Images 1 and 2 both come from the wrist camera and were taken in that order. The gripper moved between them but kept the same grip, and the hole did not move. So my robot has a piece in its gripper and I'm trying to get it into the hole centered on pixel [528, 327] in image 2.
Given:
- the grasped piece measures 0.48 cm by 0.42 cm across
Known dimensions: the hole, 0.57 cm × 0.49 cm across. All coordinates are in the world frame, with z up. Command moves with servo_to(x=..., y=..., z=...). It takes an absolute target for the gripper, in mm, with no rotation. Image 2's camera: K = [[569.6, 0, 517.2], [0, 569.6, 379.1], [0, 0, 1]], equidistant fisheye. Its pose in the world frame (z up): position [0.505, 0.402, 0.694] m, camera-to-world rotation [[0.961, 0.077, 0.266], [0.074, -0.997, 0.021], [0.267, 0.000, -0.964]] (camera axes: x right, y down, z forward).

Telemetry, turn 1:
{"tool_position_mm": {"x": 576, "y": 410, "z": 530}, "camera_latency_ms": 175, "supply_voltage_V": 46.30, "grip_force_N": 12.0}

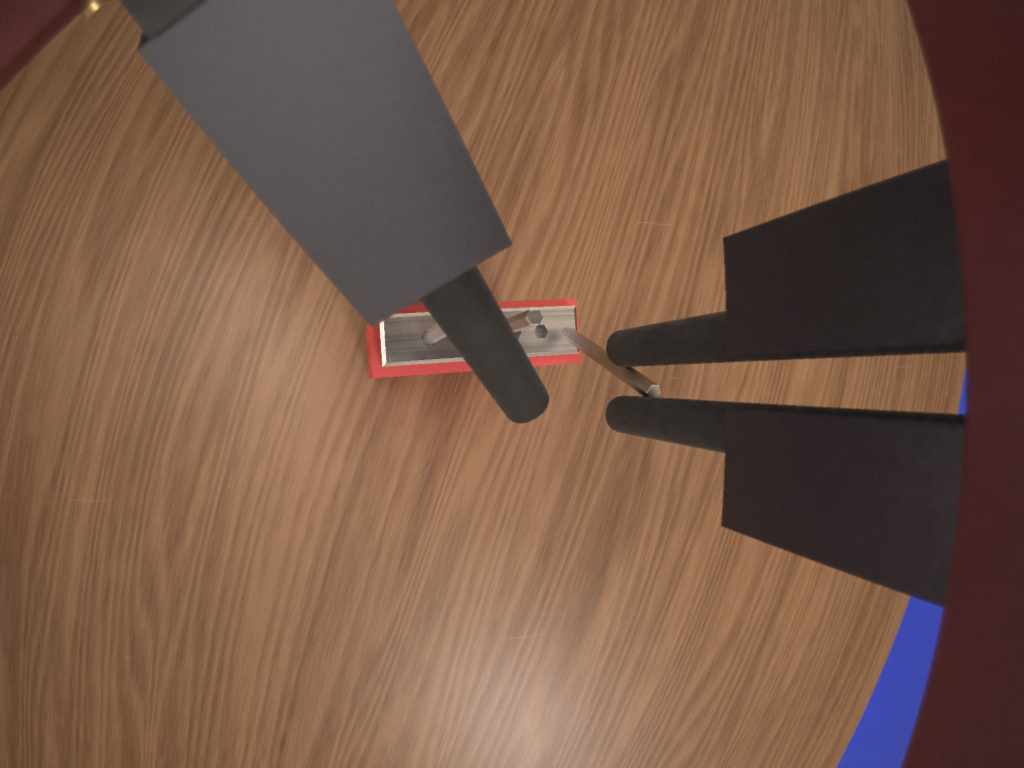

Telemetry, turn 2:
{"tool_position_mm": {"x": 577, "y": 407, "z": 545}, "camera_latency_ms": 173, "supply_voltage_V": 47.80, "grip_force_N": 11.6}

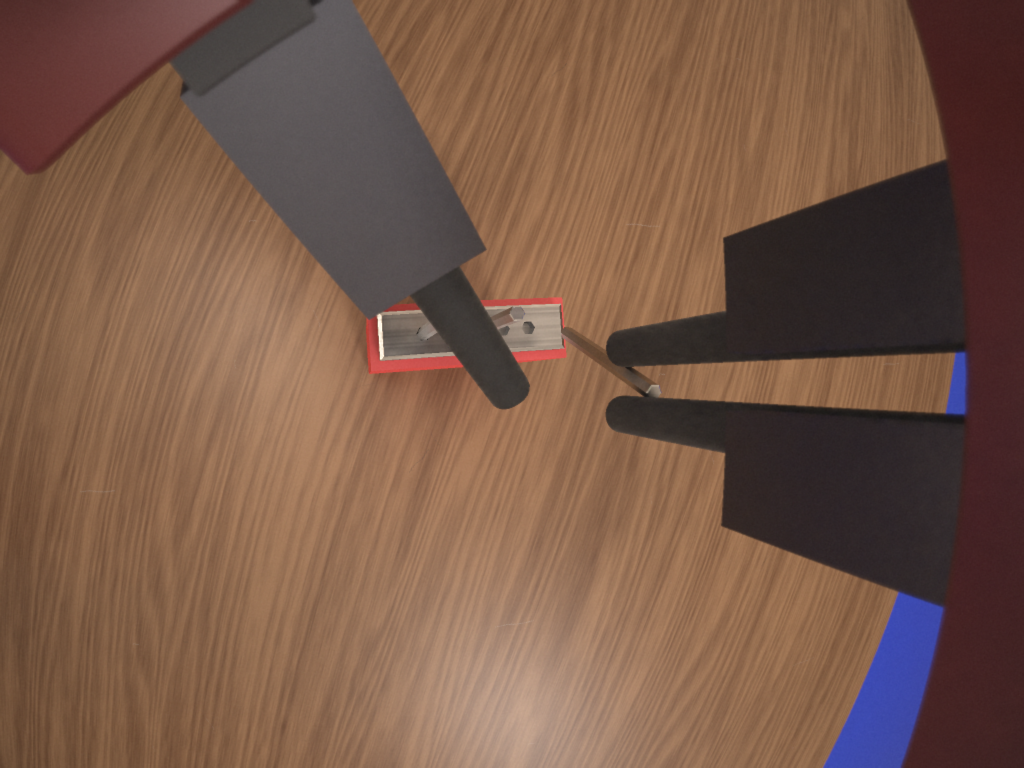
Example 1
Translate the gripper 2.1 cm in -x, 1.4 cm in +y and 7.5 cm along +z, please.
servo_to(x=556, y=421, z=620)

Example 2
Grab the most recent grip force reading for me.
11.6 N

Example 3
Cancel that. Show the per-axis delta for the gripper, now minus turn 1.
{"x": 1, "y": -3, "z": 15}
